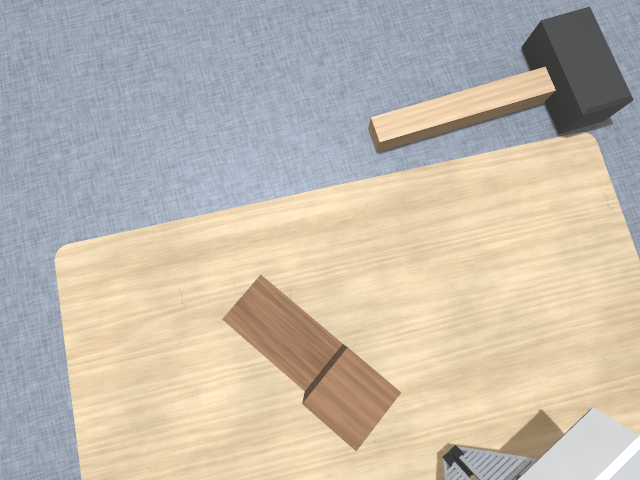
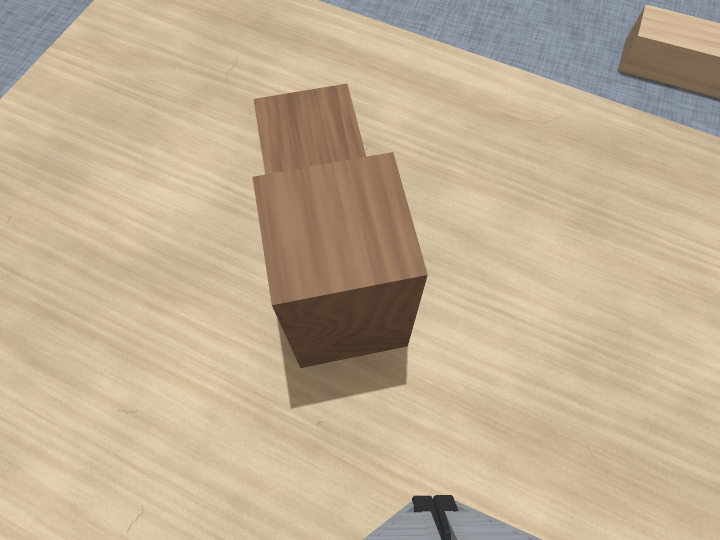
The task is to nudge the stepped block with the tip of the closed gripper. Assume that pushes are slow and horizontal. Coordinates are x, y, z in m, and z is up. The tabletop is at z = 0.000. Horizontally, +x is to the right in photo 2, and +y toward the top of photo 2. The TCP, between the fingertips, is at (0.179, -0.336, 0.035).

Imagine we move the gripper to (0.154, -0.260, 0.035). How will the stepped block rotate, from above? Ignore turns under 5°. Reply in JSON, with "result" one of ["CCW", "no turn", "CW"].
{"result": "no turn"}

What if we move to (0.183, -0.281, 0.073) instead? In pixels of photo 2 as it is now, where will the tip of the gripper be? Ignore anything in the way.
(455, 286)
